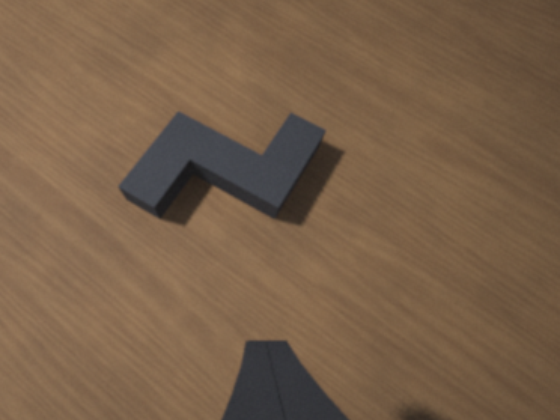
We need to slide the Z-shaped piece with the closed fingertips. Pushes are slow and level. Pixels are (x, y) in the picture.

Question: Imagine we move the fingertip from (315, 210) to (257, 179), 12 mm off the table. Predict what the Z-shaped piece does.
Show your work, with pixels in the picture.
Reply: In the picture, it goes mostly left.
The center of mass is at (226, 165).
The push's line passes through the center of mass.
Pushing left, through the center of mass, slides it with almost no turn.
Answer: It slides along with almost no turn.
